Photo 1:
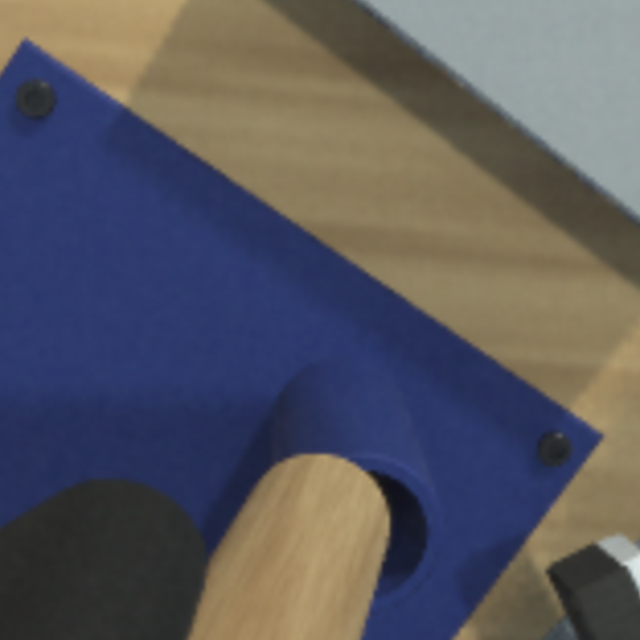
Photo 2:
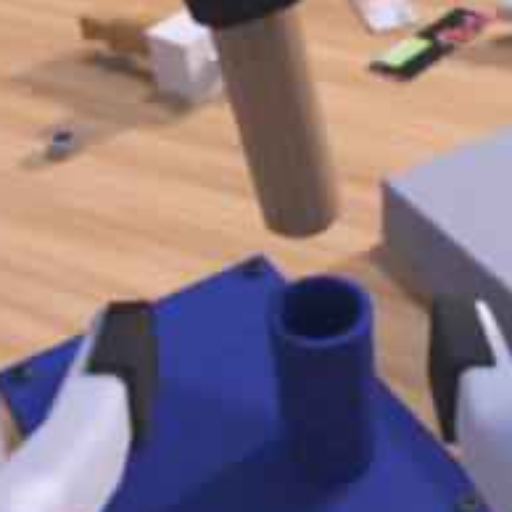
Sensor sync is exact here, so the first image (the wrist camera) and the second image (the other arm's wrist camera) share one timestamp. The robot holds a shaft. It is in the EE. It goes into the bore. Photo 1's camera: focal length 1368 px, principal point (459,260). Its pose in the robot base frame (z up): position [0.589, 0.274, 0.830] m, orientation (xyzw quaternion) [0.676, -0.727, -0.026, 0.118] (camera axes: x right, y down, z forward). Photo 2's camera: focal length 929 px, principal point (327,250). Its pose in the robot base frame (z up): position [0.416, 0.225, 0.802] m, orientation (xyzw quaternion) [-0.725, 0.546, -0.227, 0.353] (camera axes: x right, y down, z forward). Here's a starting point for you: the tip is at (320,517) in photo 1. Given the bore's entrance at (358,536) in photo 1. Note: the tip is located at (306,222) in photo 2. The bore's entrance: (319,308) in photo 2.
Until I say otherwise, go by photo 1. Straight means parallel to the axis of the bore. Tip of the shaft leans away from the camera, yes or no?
Yes
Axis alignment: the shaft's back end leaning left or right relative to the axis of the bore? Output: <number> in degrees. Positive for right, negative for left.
-10.0
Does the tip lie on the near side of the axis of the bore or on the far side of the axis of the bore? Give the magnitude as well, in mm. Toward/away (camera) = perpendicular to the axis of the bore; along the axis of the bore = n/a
near side, 8 mm
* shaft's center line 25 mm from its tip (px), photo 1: (276,617)
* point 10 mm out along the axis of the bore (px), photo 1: (365,574)
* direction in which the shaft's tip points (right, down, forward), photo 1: [0.04, -0.14, 0.99]
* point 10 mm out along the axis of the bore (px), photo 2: (315,267)
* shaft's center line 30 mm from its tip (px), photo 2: (265,66)
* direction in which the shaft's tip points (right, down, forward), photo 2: [0.20, 0.82, 0.54]
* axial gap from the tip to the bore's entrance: 13 mm
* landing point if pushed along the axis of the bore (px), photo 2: (311,276)
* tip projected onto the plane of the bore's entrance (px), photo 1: (316,472)
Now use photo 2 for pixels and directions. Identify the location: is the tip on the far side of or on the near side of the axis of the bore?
far side
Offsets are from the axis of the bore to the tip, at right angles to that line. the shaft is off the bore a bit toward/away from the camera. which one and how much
away, 9 mm
